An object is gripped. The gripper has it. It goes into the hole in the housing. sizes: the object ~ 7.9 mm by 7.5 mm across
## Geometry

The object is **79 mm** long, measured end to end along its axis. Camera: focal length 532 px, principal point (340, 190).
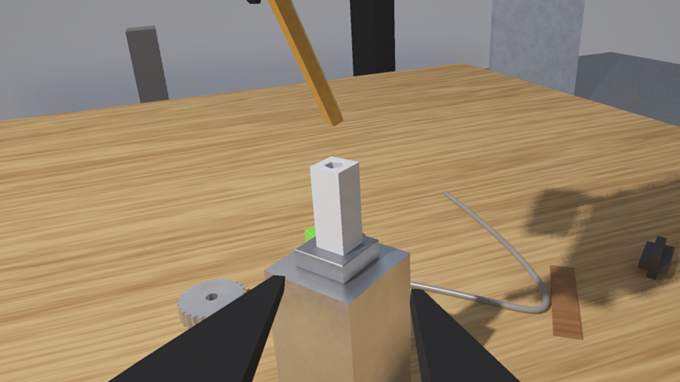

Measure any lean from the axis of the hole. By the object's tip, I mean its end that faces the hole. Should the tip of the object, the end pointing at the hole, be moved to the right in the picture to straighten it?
No
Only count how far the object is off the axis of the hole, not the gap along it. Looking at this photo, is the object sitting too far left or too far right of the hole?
It's sitting too far right.
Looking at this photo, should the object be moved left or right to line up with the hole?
It should be moved left.
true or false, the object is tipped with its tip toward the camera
false
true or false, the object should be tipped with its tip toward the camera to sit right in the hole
true
